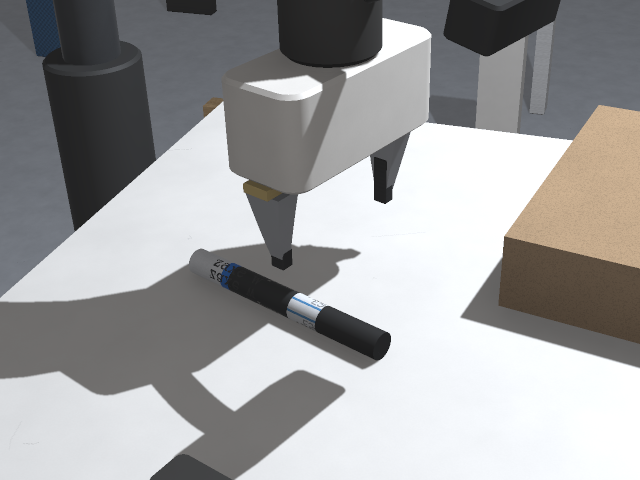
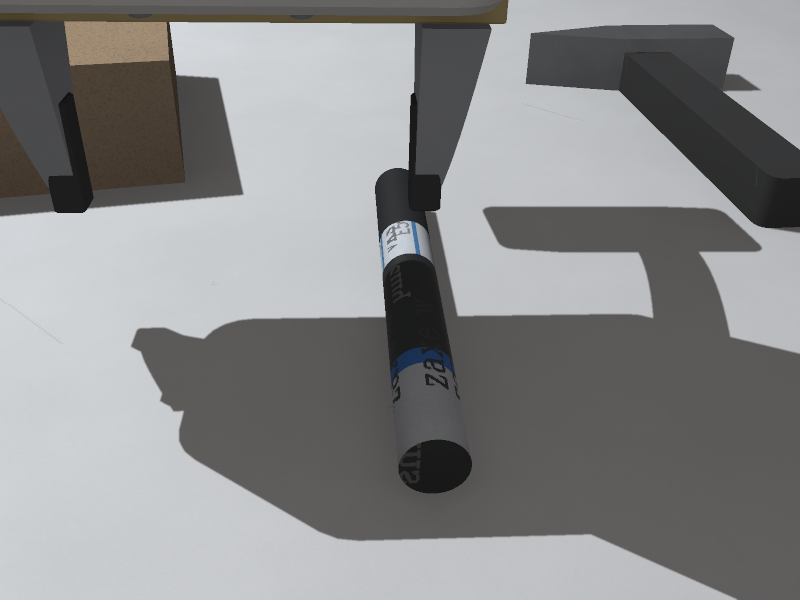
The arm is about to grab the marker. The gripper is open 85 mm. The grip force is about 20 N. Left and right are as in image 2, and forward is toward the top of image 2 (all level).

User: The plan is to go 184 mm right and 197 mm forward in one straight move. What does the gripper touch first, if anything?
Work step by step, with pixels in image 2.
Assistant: Path of the gripper's tip: (251, 204) to (704, 25)
Height above the table: 35 mm to 35 mm
Nothing is in the way.
Answer: Nothing
